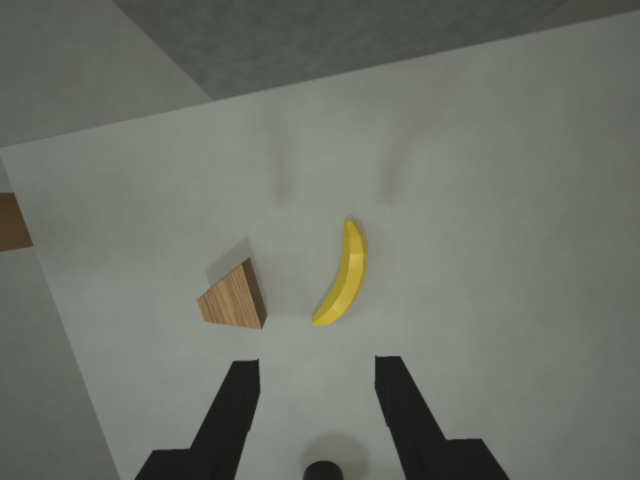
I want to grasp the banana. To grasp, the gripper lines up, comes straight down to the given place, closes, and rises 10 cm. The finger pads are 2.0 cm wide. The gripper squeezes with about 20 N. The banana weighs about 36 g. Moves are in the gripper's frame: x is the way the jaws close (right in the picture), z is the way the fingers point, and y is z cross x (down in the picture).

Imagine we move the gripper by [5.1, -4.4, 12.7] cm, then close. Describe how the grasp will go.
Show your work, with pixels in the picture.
Open fingertips: [335, 250] and [399, 248]
Their height above the table: 0.7 cm
Way in: clear.
The fingers overlap it by 1.6 cm from their tips.
Width at the pads: 2.7 cm
Once gripped, the pads press on it about 10° from head-on.
Weight: about 36 g
Center of mass: [345, 279], 3.0 cm horizontally from the middle of where it's gripped
The pads can hold that.
Answer: It's held firmly, and lifts cleanly.

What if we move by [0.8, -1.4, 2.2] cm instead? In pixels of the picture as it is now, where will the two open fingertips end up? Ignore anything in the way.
[277, 331] and [379, 328]

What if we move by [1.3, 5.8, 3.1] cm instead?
[292, 424] and [383, 421]
